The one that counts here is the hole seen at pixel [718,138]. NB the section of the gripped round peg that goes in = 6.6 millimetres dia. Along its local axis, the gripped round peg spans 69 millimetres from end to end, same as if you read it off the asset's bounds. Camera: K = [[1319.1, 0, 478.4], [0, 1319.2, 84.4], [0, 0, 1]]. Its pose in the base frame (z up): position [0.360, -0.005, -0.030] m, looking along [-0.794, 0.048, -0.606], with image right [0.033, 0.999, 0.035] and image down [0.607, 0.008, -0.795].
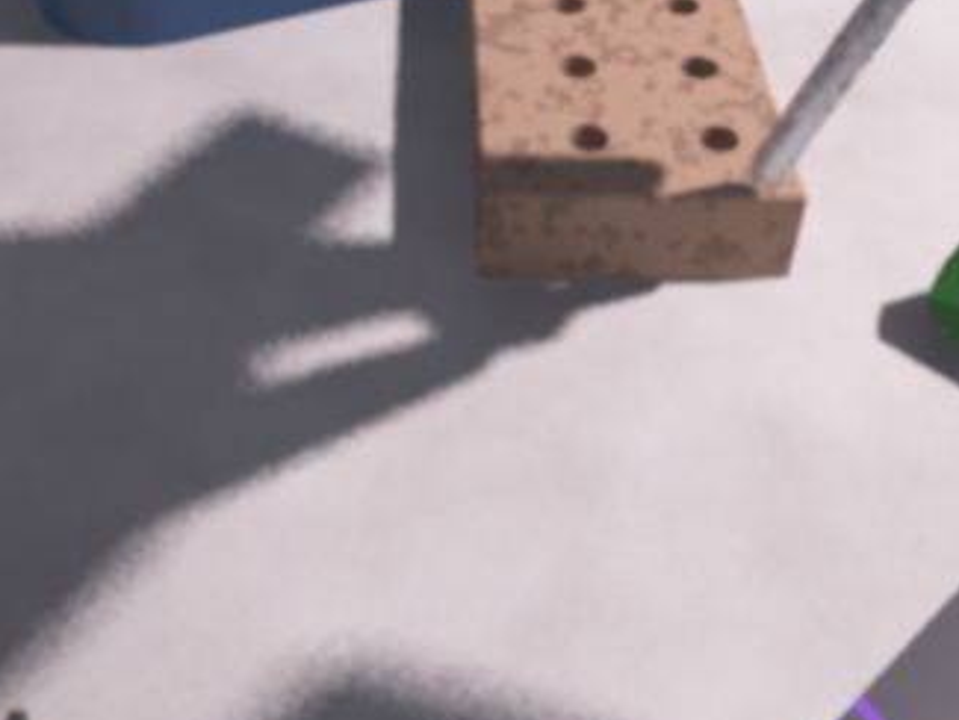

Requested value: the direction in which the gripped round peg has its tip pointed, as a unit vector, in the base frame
[-0.05, -0.32, -0.95]
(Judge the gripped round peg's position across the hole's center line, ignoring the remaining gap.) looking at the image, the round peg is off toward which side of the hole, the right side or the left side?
the right side
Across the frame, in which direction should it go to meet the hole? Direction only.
left
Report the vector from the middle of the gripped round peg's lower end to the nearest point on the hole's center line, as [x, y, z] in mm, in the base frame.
[-14.3, -4.0, 0.0]
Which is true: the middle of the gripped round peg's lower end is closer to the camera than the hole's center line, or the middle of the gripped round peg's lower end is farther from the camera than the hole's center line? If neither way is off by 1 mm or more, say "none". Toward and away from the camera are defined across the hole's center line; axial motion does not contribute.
Closer
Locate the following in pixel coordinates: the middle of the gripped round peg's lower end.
[757, 181]
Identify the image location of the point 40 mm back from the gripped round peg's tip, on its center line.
[882, 6]
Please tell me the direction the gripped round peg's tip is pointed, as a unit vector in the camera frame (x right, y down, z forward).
[-0.36, 0.72, 0.60]
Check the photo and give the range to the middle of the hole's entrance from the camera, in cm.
24.5 cm
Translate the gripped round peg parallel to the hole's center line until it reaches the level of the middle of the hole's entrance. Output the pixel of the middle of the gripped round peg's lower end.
[755, 191]
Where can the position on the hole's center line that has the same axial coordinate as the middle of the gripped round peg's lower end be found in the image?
[720, 128]
